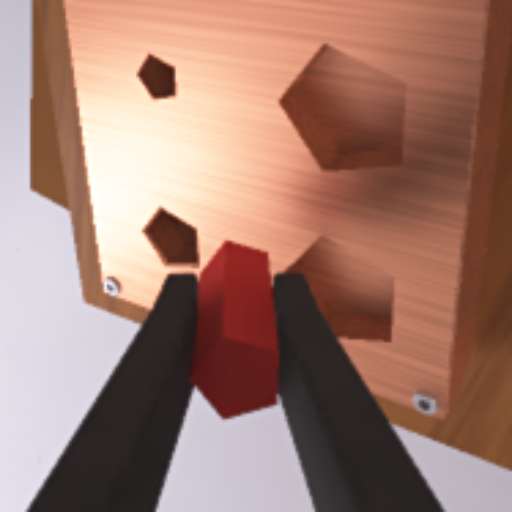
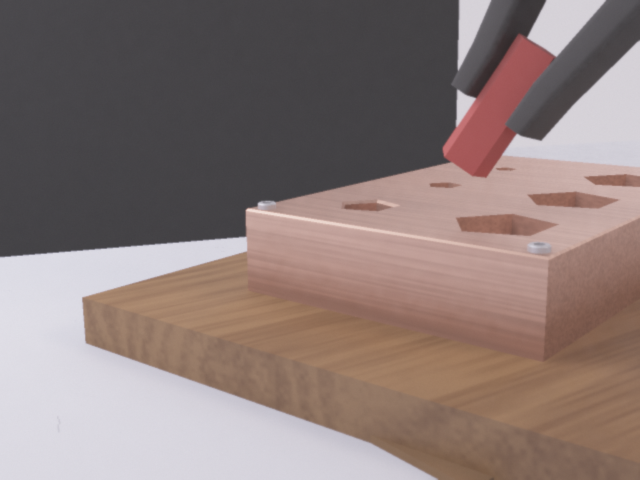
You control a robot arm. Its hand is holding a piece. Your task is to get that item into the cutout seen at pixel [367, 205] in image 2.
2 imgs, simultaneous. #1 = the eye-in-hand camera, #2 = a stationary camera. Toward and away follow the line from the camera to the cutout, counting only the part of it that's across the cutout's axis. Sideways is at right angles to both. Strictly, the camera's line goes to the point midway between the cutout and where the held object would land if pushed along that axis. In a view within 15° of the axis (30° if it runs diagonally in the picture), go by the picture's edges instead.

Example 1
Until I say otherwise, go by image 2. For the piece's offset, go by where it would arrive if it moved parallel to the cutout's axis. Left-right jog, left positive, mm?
34 mm
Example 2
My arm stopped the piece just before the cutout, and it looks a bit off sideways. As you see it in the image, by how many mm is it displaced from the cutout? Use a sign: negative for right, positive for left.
-34 mm
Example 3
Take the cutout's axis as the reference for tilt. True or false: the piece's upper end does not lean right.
false
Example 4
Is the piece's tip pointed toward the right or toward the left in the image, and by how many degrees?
Toward the left, 32°
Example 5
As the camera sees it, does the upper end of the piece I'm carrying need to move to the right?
No
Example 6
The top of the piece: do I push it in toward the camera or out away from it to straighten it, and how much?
Out away from the camera, 8 degrees
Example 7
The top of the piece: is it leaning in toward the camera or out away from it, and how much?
In toward the camera, 8 degrees
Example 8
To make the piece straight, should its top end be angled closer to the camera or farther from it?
It should be angled farther from the camera.
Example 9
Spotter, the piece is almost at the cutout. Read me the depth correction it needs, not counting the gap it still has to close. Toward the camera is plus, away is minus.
-9 mm
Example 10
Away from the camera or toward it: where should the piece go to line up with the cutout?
Away from it
